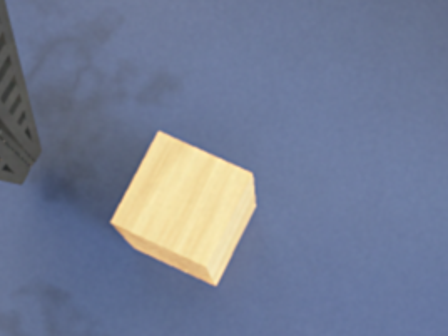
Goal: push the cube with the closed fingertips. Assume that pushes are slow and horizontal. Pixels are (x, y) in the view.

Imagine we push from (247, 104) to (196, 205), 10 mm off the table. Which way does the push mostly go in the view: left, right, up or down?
down

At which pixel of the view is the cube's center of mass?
(189, 213)

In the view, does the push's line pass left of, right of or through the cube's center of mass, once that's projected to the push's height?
Through it

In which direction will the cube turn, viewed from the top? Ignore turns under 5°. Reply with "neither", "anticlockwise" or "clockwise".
neither
